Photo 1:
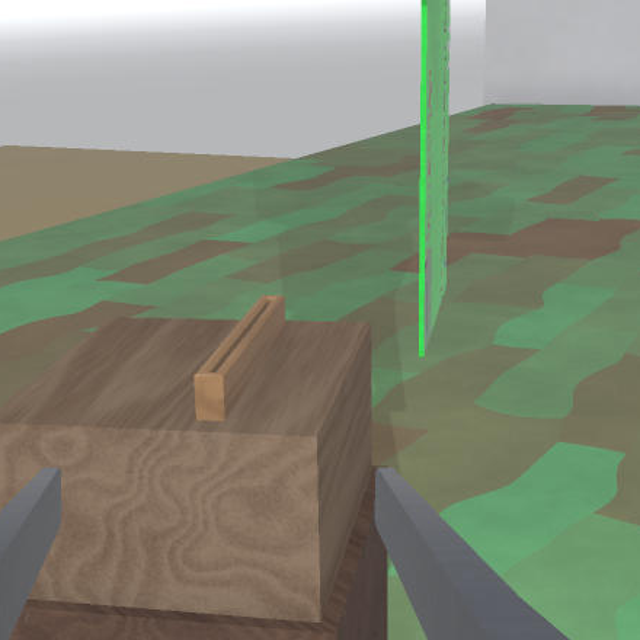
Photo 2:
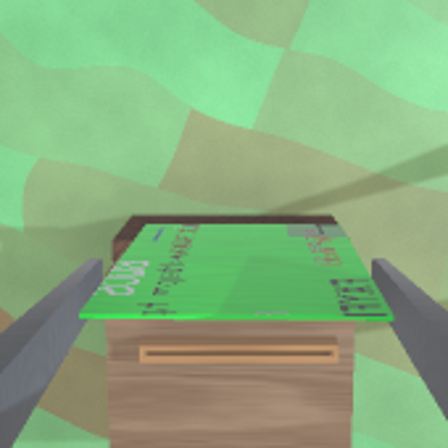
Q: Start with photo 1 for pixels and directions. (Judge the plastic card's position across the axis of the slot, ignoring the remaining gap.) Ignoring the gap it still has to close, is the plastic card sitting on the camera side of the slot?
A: Yes

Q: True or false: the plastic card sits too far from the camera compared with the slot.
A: False

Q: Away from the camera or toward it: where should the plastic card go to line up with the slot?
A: Away from it

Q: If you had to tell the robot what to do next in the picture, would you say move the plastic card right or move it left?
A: I'd say move it left.

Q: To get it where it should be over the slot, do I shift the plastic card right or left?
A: left

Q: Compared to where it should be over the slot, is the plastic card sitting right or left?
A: right
